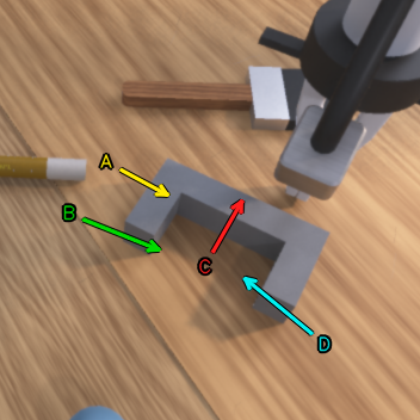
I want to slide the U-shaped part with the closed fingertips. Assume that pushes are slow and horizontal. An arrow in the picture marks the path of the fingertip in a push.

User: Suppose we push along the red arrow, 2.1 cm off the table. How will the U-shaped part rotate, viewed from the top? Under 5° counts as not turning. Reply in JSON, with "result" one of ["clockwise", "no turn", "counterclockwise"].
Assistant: {"result": "no turn"}
